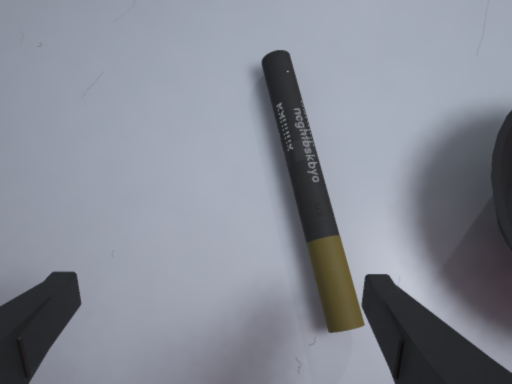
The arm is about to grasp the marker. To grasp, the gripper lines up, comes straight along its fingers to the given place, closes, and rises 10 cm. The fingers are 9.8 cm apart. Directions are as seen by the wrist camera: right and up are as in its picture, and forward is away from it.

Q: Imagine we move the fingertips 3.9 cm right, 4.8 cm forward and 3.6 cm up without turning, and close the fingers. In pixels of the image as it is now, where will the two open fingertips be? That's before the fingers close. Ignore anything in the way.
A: (210, 187) and (416, 189)

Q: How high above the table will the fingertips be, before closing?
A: 1.2 cm

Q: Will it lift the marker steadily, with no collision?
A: Yes

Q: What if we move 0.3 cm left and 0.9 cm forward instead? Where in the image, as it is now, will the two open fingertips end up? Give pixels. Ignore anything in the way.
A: (81, 282) and (346, 284)

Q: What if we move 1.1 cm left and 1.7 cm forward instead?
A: (71, 277) and (321, 279)

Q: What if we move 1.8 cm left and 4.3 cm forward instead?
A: (85, 264) and (297, 266)
